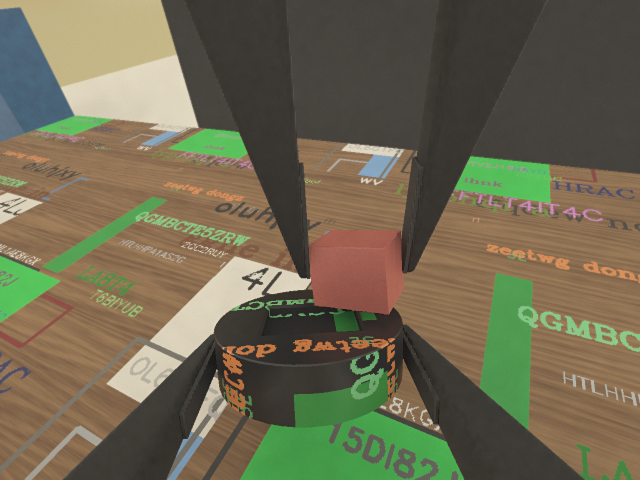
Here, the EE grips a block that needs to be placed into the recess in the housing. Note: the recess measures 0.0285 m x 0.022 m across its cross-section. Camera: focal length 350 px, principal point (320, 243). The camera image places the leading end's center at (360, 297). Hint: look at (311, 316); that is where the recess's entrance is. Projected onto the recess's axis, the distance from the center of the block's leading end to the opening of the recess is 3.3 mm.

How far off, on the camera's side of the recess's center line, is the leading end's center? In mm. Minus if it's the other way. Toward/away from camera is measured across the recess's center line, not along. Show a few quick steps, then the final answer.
Leading end at (360, 297), recess at (311, 316)
Gap along the axis ≈ 3.3 mm
Pushed straight in, it lands at (360, 307)
Its miss has a component of 8.5 px away from the camera
Scale that way ≈ 1.18 px/mm
Offset = 8.5 / 1.18 = 7.2 mm
Final answer: -7.2
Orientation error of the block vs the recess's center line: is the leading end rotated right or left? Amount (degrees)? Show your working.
Leading end at (360, 297)
20 mm back along its center line: (354, 239)
If it were straight, that would be at (359, 237)
The difference has a component of 5.1 px left
At about 3.21 px/mm, that's 5.1 / 3.21 = 1.6 mm
Its rear end leans asin(1.6 / 20) = 5° that way, so its leading end points right
Final answer: right, 5°
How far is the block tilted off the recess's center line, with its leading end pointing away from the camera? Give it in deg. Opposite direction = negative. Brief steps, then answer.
Leading end at (360, 297)
20 mm back along its center line: (354, 239)
If it were straight, that would be at (359, 237)
The difference has a component of 1.3 px toward the camera
At about 0.58 px/mm, that's 1.3 / 0.58 = 2.2 mm
Its rear end leans asin(2.2 / 20) = 6° that way, so its leading end points away from the camera
Final answer: 6
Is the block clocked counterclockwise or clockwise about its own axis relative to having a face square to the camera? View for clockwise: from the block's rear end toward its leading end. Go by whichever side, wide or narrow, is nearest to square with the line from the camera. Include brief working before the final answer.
Across its leading end, its midline runs from (326, 294) to (397, 301)
Square to the camera, that would run from (323, 300) to (398, 294)
So it's rolled about 23° clockwise
Final answer: clockwise
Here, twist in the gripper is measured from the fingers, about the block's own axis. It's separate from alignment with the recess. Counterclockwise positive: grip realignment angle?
+29°
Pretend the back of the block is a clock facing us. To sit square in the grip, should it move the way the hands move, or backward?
It should move backward, 29°.
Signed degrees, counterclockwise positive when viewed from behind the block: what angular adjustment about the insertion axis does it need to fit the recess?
+29
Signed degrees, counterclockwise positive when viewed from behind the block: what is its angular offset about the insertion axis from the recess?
-29
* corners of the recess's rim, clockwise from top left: (269, 306), (353, 302), (362, 329), (260, 334)
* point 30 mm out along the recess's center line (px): (307, 220)
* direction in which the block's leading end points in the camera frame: [0.12, 0.95, 0.29]
